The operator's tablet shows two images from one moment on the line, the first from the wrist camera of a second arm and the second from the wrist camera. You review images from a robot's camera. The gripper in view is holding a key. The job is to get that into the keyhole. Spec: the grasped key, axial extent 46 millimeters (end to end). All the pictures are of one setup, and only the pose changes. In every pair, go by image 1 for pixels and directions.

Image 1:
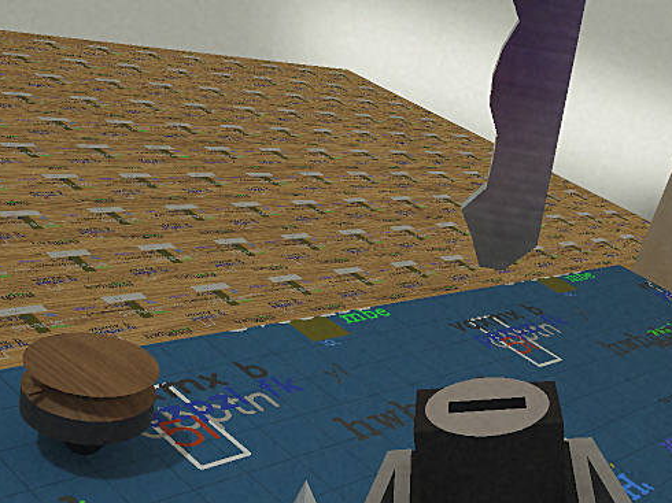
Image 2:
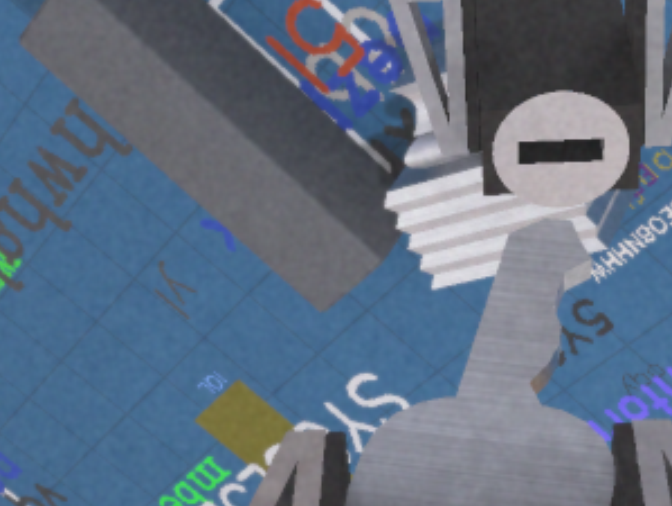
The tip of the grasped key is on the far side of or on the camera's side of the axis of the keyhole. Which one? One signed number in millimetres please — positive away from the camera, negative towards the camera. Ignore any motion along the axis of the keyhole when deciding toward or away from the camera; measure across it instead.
-3.0

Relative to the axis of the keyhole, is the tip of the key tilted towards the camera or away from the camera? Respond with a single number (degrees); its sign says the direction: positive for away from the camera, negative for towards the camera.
1

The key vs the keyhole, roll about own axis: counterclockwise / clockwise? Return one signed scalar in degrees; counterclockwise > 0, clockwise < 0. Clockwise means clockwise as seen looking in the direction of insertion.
-1
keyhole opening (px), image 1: (487, 405)

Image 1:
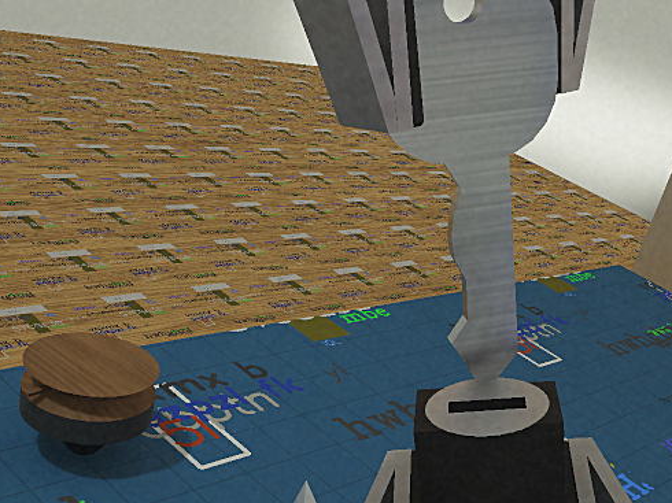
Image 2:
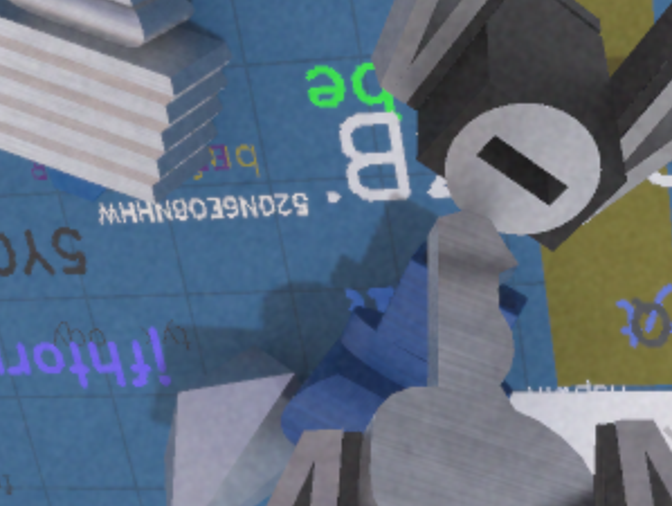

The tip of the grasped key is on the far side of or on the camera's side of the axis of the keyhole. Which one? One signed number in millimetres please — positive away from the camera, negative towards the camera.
7.2

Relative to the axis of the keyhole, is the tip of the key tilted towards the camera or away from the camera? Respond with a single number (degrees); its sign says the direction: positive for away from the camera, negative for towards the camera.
0

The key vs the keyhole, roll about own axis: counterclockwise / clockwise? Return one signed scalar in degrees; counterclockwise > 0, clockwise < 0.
14

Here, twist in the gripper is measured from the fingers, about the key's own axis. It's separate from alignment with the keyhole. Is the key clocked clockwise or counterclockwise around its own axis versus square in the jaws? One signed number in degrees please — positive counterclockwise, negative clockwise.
-27
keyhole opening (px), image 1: (487, 405)

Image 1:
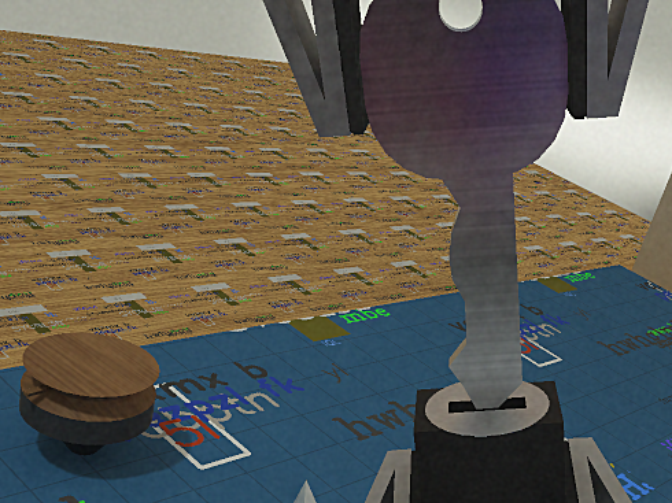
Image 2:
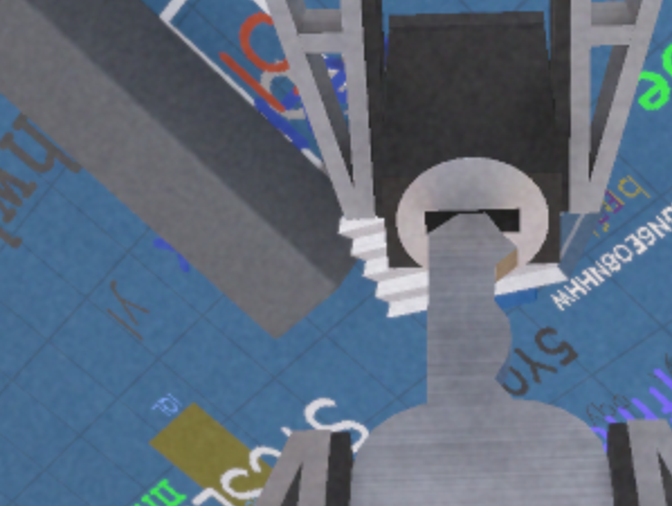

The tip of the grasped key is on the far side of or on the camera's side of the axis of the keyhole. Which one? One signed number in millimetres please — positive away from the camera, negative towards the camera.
0.0

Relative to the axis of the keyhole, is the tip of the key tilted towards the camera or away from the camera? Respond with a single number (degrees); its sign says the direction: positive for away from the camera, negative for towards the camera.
0

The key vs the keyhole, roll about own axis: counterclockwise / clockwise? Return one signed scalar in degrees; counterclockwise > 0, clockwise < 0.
0

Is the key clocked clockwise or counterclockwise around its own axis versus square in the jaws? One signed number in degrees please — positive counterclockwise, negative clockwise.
0
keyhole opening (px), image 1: (487, 405)

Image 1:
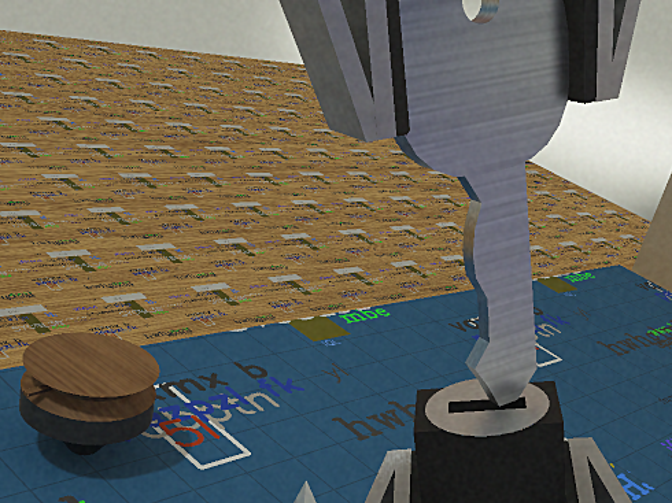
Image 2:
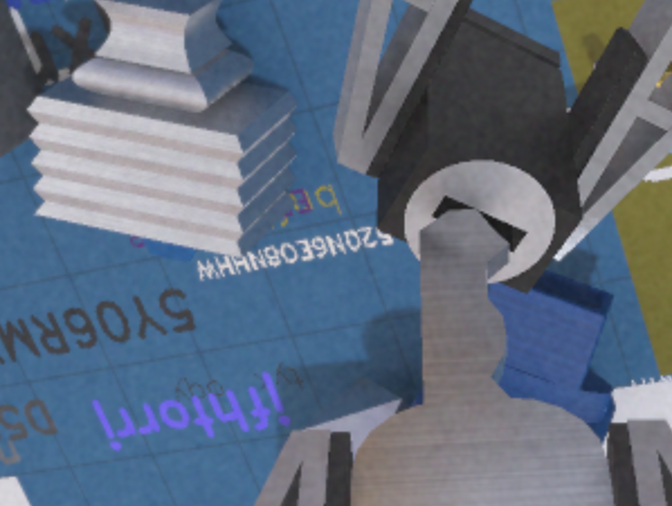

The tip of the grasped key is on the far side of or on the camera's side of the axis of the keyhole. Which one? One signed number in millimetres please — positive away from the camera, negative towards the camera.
-0.2

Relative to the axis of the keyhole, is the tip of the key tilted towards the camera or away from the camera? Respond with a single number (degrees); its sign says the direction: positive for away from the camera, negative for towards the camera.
0

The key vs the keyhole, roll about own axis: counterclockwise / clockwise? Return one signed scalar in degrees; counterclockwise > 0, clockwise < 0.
31

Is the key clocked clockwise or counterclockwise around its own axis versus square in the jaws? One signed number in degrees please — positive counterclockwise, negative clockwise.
0
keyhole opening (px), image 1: (487, 405)
